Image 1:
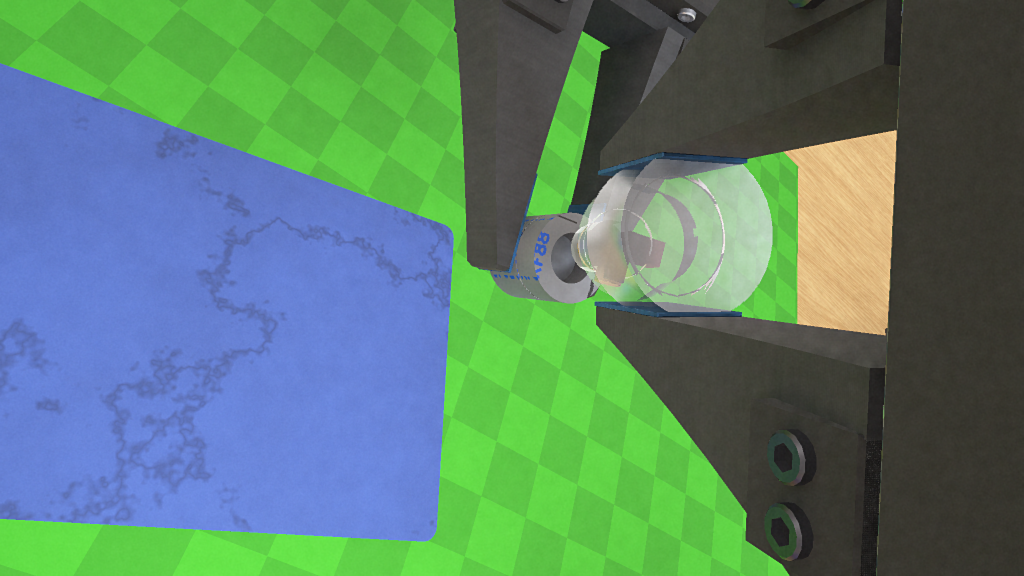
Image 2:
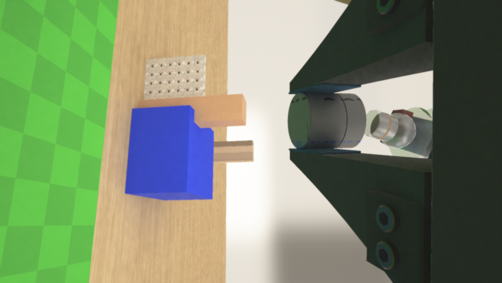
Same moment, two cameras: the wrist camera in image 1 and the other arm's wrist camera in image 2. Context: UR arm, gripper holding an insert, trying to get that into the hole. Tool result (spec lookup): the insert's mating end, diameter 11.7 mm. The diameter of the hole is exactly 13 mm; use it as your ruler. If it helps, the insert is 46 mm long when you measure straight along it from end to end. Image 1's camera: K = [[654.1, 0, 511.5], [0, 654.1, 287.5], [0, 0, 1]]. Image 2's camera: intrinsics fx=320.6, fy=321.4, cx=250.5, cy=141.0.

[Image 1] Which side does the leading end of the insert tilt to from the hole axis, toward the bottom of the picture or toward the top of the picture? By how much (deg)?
down, 3.1°

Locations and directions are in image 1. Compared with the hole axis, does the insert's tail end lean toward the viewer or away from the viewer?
toward

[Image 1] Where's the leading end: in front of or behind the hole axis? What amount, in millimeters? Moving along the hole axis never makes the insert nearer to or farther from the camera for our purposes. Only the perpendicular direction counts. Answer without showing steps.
in front, 0.1 mm

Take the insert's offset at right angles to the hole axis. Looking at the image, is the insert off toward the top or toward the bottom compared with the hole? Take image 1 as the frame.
It's off toward the top of the image.

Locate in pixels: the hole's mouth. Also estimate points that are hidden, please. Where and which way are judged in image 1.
[572, 258]

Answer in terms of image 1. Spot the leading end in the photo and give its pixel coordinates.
[592, 248]

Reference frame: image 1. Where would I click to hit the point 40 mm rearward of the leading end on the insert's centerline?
[680, 235]

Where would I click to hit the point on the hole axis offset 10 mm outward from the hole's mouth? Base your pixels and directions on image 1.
[596, 258]

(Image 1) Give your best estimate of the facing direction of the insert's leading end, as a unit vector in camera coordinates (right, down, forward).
[-0.29, 0.00, 0.96]

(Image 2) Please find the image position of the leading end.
[370, 122]

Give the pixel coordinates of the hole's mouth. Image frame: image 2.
[349, 120]

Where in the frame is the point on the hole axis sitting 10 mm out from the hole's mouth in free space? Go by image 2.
[370, 120]

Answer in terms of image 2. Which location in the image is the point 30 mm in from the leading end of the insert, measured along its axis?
[424, 139]

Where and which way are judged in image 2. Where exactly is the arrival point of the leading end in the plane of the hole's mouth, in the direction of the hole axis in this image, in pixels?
[353, 122]

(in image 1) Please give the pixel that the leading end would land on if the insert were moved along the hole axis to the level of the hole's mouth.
[571, 248]

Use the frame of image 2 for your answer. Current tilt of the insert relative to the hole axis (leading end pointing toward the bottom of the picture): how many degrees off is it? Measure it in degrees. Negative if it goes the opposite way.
-14.5

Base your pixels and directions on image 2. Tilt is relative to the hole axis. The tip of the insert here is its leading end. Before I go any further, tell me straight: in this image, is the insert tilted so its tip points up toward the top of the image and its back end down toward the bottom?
Yes
